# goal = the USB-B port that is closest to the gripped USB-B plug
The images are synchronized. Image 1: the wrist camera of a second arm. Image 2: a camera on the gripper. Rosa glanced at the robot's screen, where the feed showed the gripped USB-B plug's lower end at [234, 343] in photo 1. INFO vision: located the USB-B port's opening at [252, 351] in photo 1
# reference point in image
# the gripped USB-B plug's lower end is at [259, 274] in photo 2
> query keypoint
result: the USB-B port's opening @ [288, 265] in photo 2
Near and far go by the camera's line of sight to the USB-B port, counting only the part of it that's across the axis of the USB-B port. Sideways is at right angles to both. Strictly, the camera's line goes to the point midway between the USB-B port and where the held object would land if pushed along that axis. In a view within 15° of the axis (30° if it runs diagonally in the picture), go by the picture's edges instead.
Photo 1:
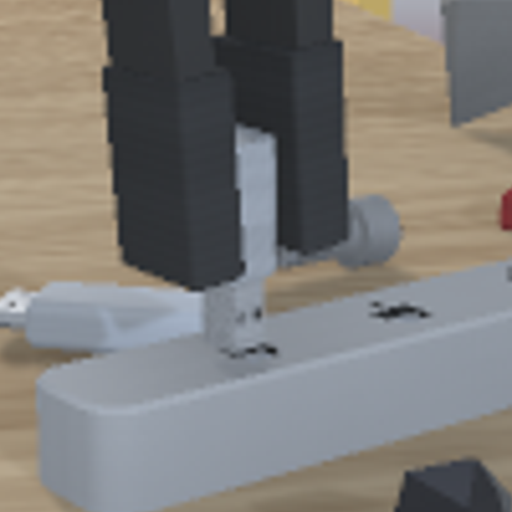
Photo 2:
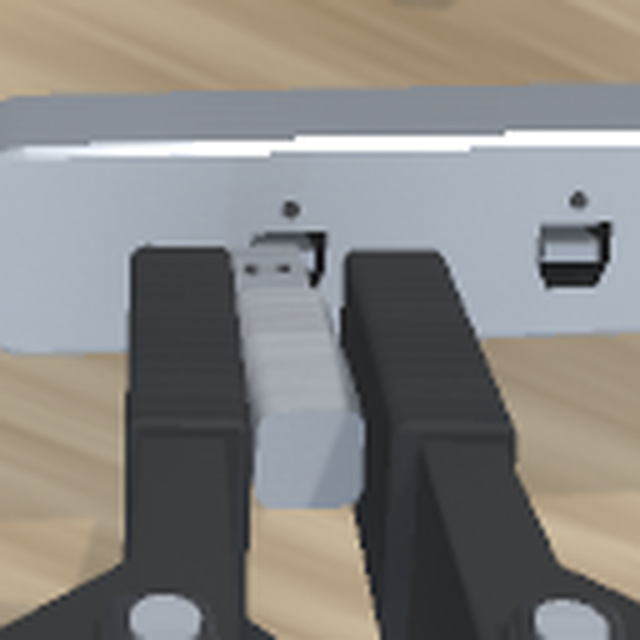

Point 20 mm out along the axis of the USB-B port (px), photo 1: [253, 233]
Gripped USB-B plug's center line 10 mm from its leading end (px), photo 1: [234, 285]
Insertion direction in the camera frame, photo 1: [0.04, 0.94, 0.35]
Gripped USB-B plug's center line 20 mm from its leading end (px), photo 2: [286, 372]
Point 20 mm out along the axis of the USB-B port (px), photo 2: [325, 353]
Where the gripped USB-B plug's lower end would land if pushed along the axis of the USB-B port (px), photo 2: [256, 266]
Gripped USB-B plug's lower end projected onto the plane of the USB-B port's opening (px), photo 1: [234, 355]

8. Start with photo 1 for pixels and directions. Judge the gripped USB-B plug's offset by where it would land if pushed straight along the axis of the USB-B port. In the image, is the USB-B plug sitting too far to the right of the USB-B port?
No

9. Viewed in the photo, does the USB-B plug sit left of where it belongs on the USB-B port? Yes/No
Yes

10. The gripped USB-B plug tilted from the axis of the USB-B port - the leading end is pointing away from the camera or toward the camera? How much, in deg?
3 deg away

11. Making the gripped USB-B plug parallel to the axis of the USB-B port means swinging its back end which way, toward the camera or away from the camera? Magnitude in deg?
3 deg away

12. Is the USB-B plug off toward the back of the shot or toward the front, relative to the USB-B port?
Toward the front

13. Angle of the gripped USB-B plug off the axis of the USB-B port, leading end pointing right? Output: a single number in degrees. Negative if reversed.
0

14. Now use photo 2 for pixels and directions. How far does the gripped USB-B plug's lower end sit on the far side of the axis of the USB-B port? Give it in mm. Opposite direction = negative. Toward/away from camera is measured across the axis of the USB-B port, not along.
-1

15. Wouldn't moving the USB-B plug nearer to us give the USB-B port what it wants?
No
